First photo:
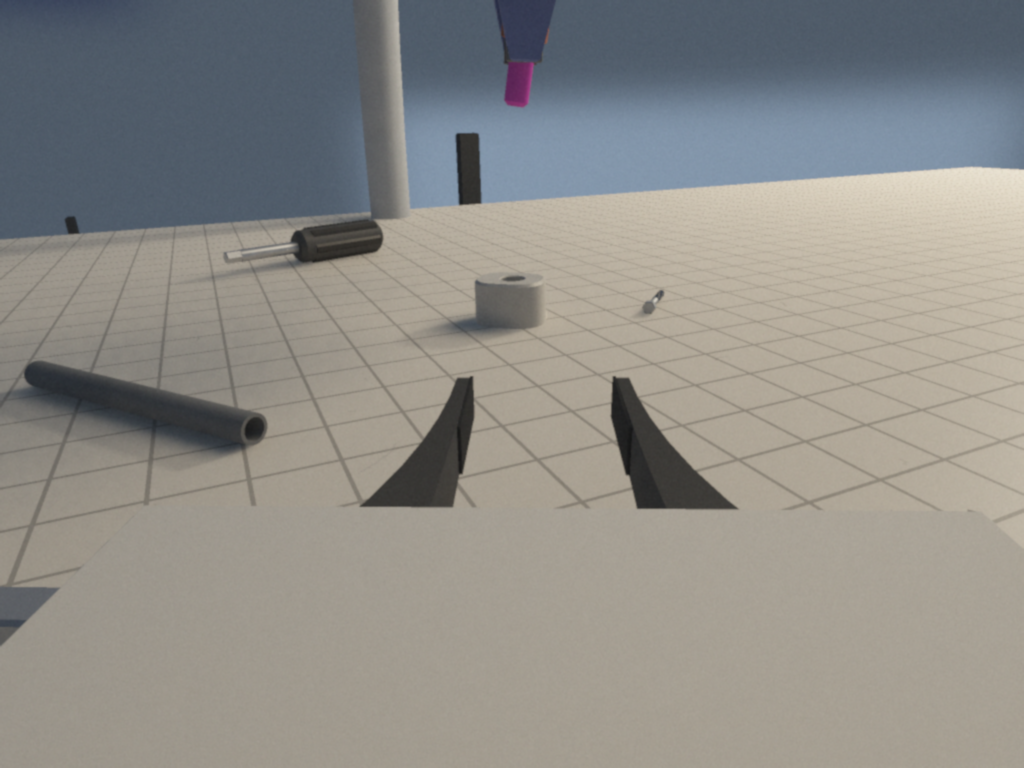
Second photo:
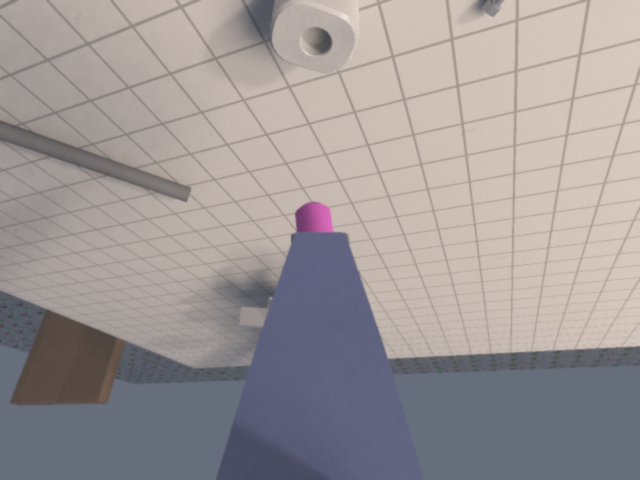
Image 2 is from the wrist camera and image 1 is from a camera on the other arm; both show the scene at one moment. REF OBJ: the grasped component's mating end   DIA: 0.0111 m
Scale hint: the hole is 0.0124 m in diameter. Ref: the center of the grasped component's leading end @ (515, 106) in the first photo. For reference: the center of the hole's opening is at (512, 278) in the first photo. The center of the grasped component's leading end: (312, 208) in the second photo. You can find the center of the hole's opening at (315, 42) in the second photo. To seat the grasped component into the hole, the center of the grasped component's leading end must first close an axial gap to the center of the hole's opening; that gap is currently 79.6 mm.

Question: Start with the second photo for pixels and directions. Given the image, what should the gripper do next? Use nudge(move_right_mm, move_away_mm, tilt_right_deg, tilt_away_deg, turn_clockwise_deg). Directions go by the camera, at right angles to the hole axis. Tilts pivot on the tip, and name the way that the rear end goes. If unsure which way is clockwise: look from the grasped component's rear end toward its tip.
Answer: nudge(-3.1, -2.0, -9, -1, 0)
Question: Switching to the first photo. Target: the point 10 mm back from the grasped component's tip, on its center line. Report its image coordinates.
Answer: (518, 82)
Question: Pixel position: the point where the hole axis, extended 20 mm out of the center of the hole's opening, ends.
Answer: (511, 238)
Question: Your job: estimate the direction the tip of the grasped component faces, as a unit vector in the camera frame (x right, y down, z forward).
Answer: [-0.13, 0.92, 0.38]
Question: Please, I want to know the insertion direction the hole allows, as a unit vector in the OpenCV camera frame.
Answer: [0.02, 0.93, 0.37]
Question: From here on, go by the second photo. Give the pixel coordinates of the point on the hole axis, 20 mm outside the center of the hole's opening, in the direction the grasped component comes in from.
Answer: (313, 75)
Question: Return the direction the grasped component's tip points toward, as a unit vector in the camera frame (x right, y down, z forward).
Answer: [-0.11, -0.87, 0.48]
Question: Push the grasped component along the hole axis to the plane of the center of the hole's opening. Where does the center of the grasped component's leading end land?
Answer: (323, 47)
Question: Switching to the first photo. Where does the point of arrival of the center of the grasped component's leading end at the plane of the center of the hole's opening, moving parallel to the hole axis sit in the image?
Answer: (518, 279)
